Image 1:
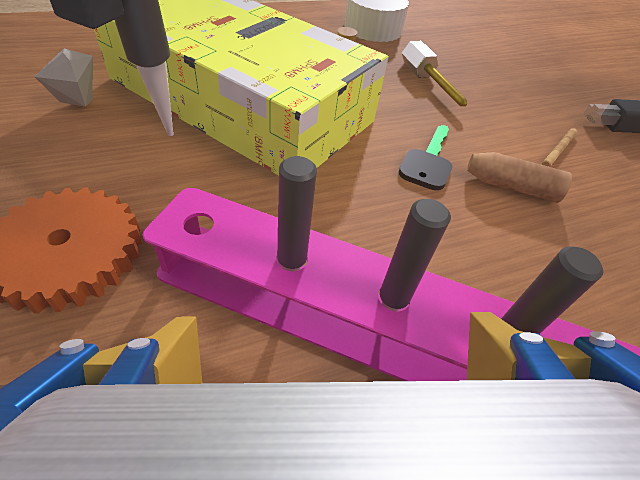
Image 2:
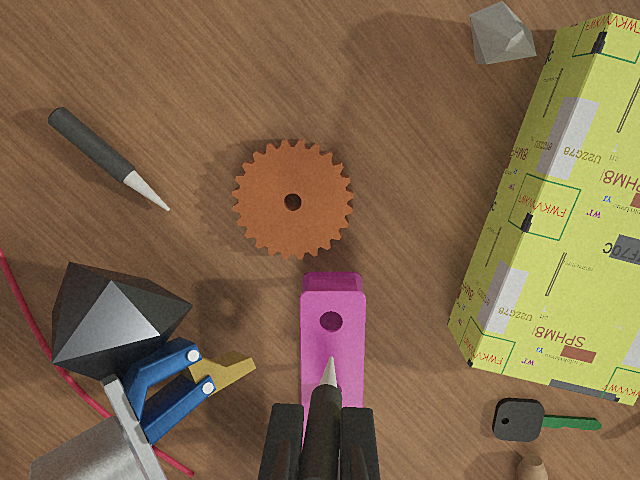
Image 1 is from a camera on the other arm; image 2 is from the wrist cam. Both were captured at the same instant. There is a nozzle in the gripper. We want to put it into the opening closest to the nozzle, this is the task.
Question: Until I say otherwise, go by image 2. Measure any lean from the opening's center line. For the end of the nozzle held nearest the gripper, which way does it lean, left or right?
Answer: left
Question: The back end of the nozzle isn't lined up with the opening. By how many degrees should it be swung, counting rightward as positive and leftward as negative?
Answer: +3.6°
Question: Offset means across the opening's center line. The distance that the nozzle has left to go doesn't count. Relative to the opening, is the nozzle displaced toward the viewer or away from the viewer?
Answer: Toward the viewer
